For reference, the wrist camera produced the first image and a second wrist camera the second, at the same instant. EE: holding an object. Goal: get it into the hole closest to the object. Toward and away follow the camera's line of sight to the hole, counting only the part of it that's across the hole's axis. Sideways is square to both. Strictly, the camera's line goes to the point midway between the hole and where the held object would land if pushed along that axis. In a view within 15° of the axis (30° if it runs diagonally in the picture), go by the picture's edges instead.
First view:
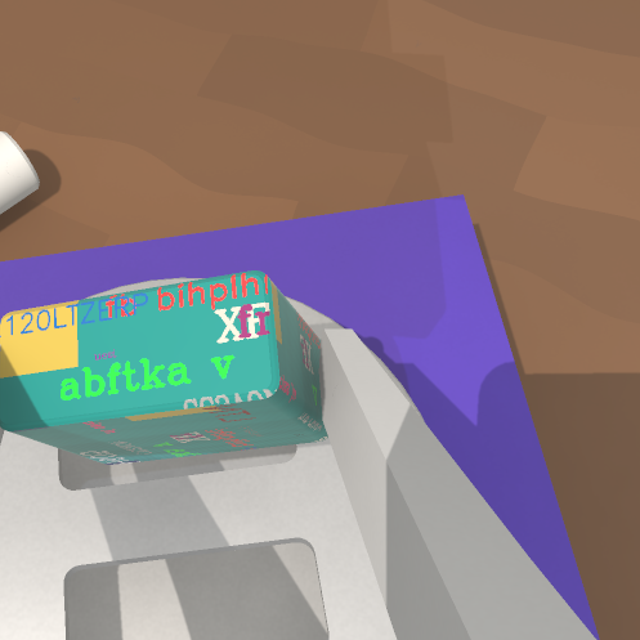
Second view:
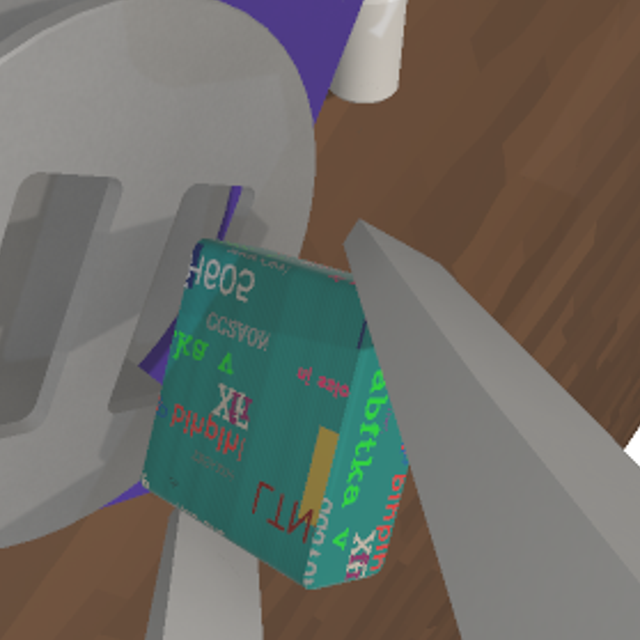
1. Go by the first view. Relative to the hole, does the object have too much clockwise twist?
Yes.
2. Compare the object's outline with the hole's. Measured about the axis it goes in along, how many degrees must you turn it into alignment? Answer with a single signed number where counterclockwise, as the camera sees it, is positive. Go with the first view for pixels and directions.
+5 degrees
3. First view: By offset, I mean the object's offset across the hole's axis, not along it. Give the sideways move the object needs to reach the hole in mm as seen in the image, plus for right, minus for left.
-7.0 mm
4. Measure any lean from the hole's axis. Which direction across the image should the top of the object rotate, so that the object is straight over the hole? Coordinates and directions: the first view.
Right
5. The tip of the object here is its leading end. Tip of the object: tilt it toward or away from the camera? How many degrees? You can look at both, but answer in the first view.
Toward, 7°
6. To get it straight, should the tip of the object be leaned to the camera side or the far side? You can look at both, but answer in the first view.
Lean it 7° to the camera side.
